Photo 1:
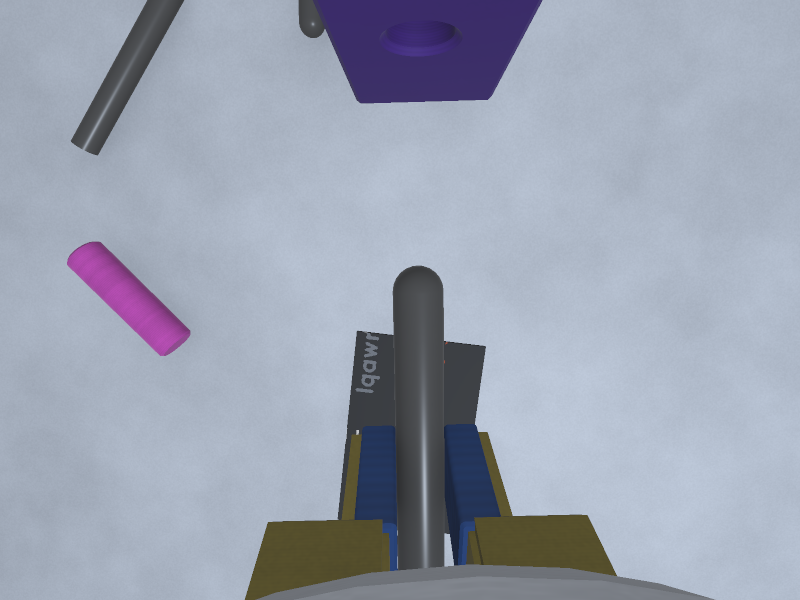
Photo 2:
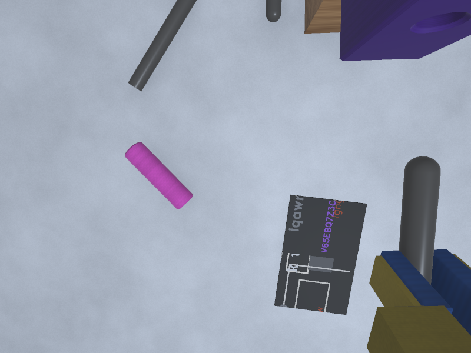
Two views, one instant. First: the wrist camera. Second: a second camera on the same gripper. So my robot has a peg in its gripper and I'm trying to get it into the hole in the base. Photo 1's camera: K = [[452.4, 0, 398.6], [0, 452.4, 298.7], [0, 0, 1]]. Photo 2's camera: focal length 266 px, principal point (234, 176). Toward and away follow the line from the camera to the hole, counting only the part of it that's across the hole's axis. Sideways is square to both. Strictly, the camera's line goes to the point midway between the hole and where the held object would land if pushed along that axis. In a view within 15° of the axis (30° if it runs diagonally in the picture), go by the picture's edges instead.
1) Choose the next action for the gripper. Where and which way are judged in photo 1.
Shift the peg 1.0 mm right and 1.1 mm toward the camera. Then push it straight in.
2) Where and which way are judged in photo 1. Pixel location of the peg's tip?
(417, 266)
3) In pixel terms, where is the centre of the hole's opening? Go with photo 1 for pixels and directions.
(420, 40)
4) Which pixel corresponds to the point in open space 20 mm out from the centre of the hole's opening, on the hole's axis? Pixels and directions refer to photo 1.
(421, 158)
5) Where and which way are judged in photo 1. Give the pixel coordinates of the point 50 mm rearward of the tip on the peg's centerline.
(420, 510)
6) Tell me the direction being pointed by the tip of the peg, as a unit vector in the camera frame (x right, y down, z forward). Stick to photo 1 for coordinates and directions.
[-0.02, -0.99, -0.14]
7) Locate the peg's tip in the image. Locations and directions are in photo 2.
(423, 156)
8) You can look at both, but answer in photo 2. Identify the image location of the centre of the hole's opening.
(439, 23)
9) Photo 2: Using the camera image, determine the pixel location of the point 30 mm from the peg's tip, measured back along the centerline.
(416, 245)
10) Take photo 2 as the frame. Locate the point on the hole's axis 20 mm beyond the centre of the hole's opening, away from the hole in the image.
(433, 92)
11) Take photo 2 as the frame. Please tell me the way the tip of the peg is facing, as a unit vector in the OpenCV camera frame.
[-0.02, -0.99, -0.14]
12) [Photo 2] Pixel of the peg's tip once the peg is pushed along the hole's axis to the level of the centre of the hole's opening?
(433, 25)
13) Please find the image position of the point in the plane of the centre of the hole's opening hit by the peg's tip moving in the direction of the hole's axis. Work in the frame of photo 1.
(415, 42)
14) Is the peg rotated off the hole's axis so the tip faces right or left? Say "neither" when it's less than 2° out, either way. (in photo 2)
neither
